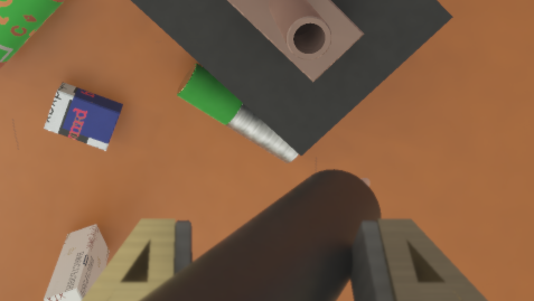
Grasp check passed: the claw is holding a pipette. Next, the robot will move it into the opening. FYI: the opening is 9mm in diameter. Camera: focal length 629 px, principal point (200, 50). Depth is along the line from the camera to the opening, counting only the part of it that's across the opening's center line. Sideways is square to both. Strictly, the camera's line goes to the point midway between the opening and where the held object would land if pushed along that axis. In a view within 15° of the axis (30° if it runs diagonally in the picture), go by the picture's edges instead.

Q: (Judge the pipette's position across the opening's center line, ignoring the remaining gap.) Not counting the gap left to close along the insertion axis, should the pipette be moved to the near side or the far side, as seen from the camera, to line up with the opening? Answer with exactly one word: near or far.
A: near
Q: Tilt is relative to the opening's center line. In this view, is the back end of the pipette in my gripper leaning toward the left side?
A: Yes
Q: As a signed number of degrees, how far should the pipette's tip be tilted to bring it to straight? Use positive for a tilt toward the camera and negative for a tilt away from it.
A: +25°
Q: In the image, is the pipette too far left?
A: Yes
